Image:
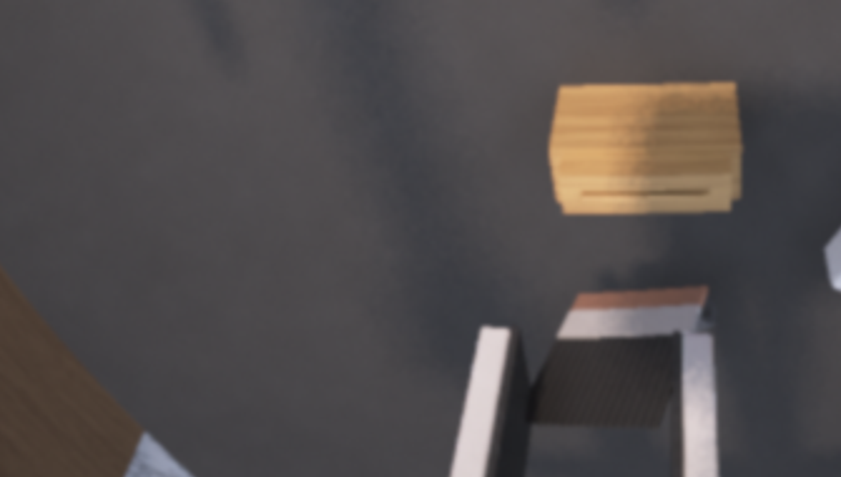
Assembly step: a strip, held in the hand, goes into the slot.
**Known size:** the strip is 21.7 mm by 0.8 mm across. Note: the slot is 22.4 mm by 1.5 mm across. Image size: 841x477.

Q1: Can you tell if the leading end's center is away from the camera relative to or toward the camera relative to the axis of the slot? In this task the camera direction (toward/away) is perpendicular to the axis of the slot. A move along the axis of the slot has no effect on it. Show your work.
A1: Leading end at (641, 292), slot at (645, 194)
Gap along the axis ≈ 24.7 mm
Pushed straight in, it lands at (644, 185)
Its miss has a component of 9.3 px toward the camera
Scale that way ≈ 4.0 px/mm
Offset = 9.3 / 4.0 = 2.3 mm
=> Toward

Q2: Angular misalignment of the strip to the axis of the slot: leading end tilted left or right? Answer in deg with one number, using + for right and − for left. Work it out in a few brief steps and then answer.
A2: Leading end at (641, 292)
20 mm back along its center line: (600, 386)
If it were straight, that would be at (638, 400)
The difference has a component of 38.2 px left
At about 7.31 px/mm, that's 38.2 / 7.31 = 5.2 mm
Its rear end leans asin(5.2 / 20) = 15° that way, so its leading end points right
=> 15

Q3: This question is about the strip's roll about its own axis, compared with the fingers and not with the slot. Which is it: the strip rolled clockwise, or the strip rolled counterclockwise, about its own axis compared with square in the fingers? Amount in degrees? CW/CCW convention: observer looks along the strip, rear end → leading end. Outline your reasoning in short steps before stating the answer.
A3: Across its leading end, its midline runs from (580, 295) to (706, 288)
Square in the fingers, that would run from (575, 279) to (709, 305)
So it's rolled about 20° counterclockwise
=> Counterclockwise, 20°

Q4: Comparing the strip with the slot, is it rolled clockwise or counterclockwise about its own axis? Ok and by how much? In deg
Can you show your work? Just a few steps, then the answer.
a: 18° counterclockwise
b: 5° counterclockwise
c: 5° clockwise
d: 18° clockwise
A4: Across its leading end, its midline runs from (580, 295) to (706, 288)
Matched to the slot, that would run from (575, 280) to (709, 304)
So it's rolled about 18° counterclockwise
=> a
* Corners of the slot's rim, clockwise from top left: (582, 192), (709, 190), (709, 196), (583, 198)
